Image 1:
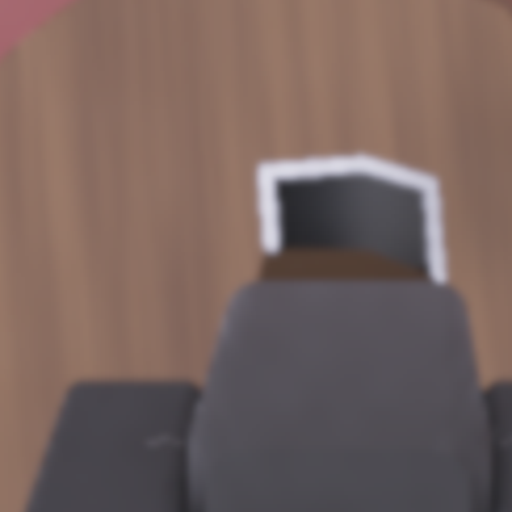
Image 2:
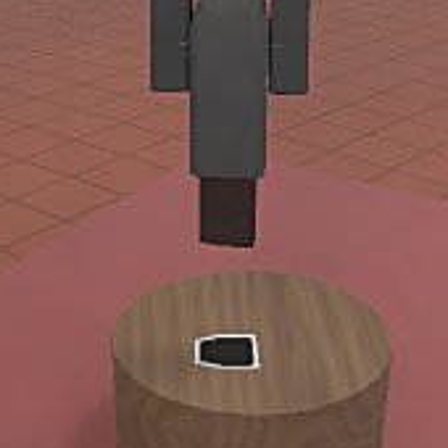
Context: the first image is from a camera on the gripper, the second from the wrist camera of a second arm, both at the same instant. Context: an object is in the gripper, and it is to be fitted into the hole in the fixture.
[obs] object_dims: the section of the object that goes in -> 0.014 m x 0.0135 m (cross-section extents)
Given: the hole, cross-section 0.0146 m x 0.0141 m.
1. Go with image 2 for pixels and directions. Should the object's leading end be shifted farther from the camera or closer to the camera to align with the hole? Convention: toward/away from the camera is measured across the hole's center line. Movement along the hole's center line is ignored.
Closer

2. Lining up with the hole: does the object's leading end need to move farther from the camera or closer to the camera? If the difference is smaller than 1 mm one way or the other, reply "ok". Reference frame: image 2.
ok

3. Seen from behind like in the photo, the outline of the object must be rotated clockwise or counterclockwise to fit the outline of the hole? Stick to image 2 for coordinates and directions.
counterclockwise
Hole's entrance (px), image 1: [353, 250]
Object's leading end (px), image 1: [350, 339]
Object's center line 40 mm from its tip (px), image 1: [342, 479]
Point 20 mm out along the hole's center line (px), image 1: [351, 295]
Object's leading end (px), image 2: [227, 235]
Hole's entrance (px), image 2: [226, 351]
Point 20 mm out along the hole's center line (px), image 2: [227, 282]
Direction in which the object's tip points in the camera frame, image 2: [-0.02, 0.86, 0.51]
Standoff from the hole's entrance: 33 mm
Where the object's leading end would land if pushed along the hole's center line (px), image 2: [226, 349]
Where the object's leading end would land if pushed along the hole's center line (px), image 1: [354, 258]
